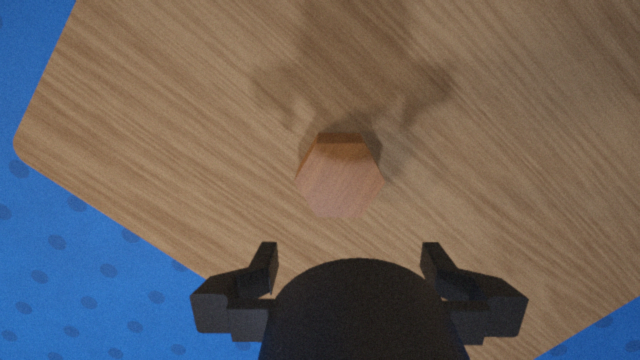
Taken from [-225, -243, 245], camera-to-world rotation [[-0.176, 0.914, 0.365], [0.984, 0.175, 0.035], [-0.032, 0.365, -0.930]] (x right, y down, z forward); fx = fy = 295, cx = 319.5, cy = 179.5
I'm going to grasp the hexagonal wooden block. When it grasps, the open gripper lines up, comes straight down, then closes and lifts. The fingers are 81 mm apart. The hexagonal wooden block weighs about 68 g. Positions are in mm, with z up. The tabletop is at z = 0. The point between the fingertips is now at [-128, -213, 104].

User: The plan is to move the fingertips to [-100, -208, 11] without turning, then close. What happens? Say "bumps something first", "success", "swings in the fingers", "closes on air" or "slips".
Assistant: closes on air

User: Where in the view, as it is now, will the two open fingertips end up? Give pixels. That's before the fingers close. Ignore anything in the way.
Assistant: [297, 218] and [387, 218]

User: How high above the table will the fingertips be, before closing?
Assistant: 11 mm

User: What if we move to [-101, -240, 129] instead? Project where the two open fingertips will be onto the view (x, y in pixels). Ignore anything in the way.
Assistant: [213, 316] and [369, 317]
